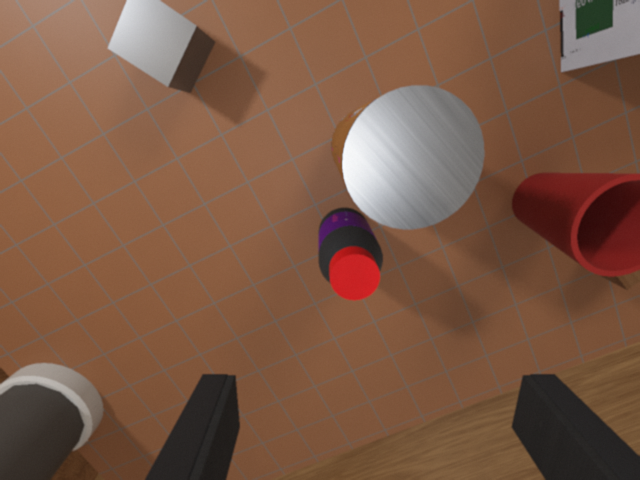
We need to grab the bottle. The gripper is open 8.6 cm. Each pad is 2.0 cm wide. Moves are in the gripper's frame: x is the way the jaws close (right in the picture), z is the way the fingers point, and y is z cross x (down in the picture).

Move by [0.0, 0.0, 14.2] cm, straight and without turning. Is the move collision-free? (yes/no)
no

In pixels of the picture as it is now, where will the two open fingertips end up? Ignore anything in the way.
[283, 248] and [405, 249]

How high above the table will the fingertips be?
3.8 cm

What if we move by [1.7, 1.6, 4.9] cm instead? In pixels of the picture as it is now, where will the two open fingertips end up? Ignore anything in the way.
[301, 348] and [488, 349]

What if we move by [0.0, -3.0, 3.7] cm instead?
[254, 265] and [477, 266]

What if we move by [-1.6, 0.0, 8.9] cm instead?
[245, 280] and [399, 280]
